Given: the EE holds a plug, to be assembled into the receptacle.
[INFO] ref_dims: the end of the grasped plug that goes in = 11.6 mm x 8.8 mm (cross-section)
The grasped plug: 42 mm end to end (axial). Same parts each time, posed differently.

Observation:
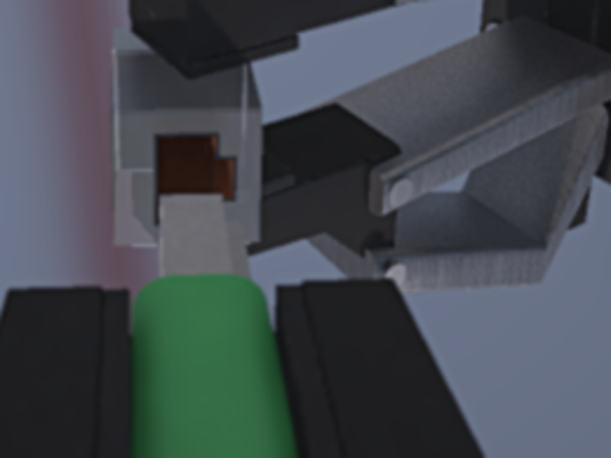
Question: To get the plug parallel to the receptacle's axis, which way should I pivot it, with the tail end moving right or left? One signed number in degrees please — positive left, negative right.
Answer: 0.0
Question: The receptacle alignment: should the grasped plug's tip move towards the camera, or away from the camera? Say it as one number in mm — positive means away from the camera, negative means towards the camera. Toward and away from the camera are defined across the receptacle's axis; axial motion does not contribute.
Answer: 0.1
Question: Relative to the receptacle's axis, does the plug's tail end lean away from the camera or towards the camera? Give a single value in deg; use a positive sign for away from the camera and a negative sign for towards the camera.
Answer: -0.1
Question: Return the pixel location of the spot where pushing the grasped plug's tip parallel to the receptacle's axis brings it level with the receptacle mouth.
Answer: (185, 179)

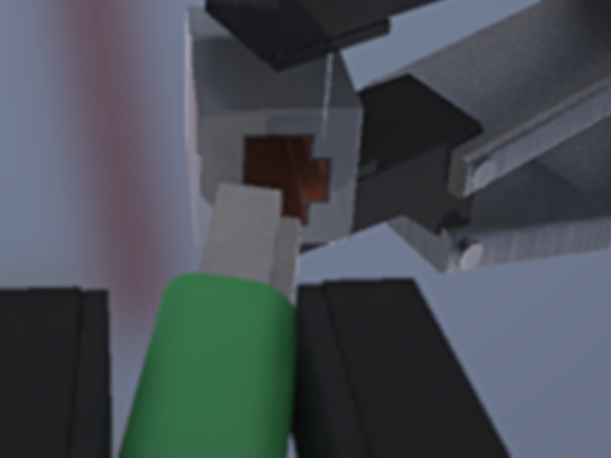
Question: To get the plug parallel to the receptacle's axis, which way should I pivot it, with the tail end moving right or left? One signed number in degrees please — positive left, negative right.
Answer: -13.4
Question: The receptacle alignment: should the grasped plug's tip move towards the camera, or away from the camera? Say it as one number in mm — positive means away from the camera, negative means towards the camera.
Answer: -1.7
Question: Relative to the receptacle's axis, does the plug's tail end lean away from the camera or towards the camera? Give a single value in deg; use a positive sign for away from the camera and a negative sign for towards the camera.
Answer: -3.5
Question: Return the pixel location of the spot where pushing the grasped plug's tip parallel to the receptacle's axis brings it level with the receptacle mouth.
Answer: (244, 199)

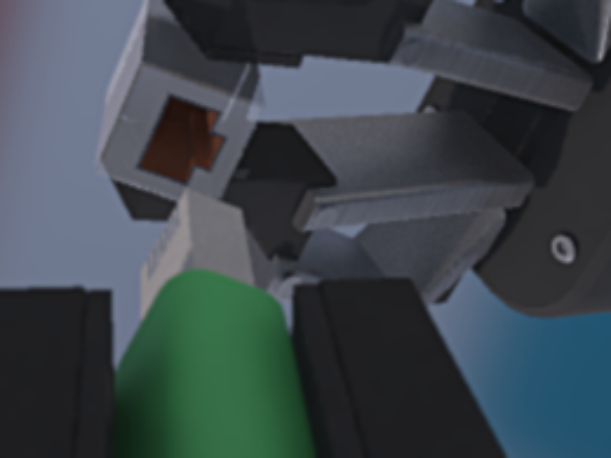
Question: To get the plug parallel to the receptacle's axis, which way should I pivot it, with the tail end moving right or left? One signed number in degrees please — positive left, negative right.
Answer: 3.1
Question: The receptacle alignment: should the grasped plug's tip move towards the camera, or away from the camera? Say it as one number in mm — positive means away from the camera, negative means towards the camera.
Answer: 4.5
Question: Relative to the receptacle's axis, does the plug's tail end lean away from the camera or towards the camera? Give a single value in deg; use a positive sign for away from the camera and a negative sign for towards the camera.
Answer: -0.9
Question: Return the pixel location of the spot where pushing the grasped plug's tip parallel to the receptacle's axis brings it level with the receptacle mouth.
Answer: (190, 111)

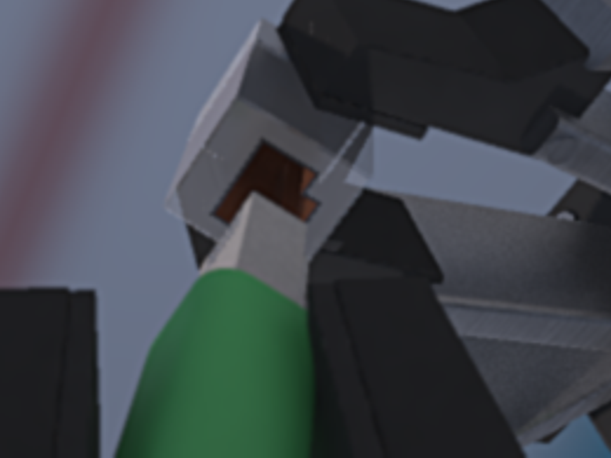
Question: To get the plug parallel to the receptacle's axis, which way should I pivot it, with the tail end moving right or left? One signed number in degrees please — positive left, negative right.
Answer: 0.0
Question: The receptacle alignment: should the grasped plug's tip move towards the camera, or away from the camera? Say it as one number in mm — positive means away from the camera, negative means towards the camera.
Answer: 0.1
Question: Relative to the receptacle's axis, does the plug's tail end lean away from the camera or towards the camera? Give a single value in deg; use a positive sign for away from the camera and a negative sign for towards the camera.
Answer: -0.1
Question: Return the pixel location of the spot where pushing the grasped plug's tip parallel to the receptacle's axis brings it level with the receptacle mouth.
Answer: (264, 193)
